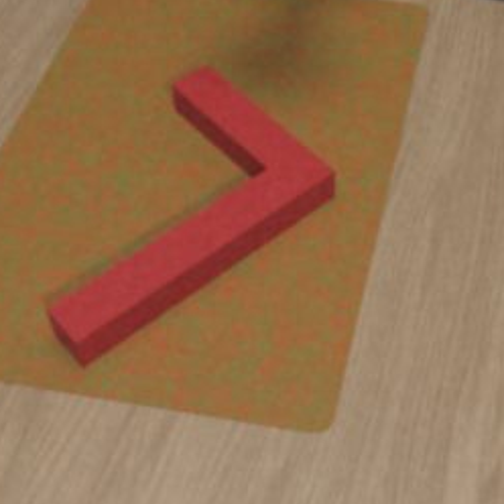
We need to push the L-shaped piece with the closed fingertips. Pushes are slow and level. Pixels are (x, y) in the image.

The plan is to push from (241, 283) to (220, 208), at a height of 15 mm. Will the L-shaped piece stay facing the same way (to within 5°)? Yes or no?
Yes

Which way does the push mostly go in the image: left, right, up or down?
up
